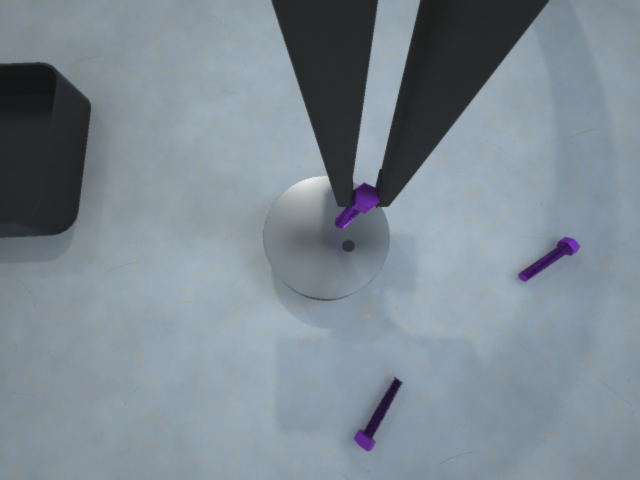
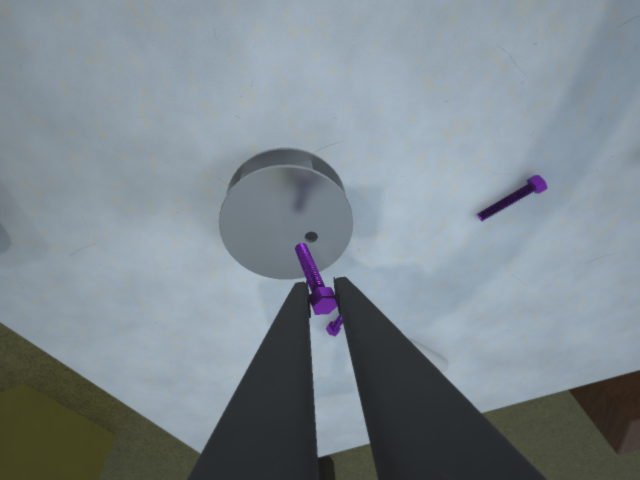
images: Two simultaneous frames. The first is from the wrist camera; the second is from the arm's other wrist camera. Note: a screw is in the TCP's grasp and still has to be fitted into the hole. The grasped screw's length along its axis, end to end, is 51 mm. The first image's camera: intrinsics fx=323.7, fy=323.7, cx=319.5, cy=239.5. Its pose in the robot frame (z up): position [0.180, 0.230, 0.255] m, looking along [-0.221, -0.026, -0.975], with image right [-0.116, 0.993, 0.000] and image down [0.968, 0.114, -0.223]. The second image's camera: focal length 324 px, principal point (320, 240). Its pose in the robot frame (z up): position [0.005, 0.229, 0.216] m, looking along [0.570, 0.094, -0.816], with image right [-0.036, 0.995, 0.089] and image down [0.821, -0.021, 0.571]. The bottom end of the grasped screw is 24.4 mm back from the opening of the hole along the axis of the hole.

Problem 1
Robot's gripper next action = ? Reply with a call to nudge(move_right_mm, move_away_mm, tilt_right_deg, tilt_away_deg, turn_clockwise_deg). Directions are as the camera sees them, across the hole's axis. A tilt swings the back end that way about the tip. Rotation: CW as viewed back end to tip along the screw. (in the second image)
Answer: nudge(7.3, 9.6, -11, 0, 0)
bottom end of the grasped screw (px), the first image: (340, 222)
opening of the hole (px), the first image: (348, 245)
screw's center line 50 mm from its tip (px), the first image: (366, 196)
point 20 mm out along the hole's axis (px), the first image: (351, 239)
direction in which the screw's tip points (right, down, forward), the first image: [-0.20, 0.21, 0.96]
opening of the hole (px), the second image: (311, 237)
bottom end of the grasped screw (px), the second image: (300, 247)
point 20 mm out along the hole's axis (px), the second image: (313, 254)
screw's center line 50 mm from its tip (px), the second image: (324, 305)
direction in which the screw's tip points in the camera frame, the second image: [-0.28, -0.54, 0.79]
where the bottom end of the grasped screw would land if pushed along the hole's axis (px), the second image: (299, 226)
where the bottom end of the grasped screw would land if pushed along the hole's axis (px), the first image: (338, 232)
